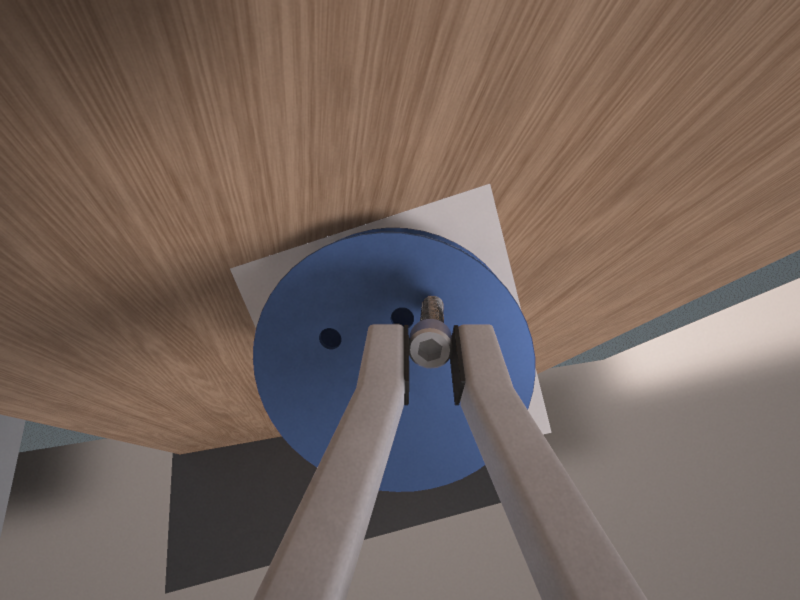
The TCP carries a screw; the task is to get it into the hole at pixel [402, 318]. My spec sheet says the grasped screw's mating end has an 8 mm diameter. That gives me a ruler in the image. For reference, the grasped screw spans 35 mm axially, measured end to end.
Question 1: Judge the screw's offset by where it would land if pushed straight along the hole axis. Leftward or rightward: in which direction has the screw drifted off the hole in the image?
Rightward
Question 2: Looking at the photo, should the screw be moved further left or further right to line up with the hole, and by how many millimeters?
Further left, 10.6 mm
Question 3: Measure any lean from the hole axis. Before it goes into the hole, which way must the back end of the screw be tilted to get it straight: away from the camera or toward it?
The back end must be tilted 4° toward the camera.
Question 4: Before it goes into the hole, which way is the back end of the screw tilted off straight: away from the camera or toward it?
The back end is tilted 4° away from the camera.
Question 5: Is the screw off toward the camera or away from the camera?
toward the camera
